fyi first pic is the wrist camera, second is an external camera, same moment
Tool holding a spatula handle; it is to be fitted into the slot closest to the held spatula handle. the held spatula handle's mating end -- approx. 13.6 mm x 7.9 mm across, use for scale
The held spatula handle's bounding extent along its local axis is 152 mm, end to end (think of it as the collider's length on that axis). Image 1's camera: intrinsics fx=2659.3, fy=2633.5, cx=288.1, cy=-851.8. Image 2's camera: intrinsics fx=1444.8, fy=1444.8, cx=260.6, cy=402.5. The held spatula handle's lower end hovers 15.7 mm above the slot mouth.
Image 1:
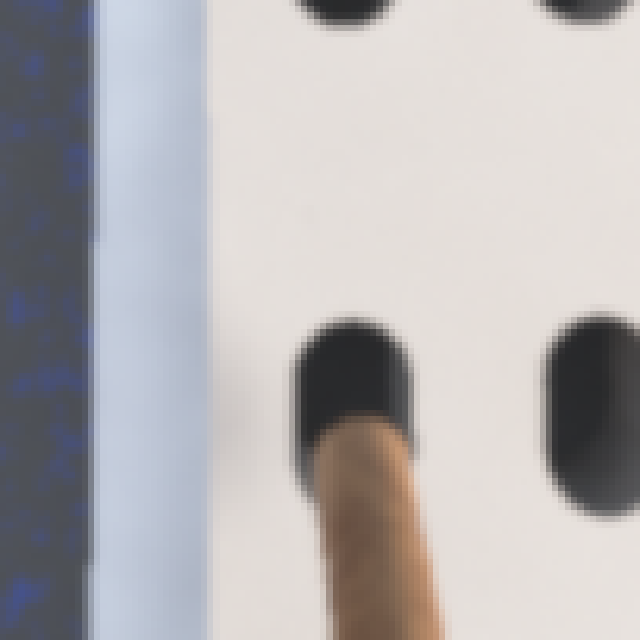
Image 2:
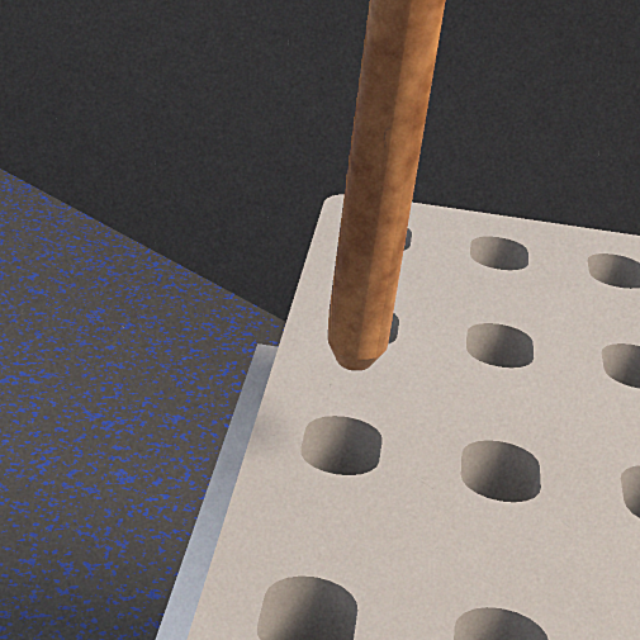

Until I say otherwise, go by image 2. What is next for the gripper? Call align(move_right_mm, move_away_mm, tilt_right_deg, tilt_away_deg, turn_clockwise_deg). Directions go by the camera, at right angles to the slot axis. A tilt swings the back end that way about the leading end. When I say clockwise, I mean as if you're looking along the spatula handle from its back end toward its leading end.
align(0.2, 2.7, 0, 11, 5)
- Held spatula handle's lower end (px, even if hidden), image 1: [362, 485]
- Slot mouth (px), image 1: [353, 419]
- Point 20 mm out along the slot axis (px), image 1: [365, 457]
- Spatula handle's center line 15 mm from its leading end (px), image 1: [374, 561]
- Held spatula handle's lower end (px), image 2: [354, 352]
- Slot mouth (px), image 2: [341, 444]
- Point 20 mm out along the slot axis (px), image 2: [361, 314]
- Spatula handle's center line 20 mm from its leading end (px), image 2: [373, 224]
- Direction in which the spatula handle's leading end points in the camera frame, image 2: [-0.08, 0.77, 0.63]
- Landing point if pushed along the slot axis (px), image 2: [339, 454]
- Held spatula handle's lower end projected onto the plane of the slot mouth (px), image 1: [352, 453]
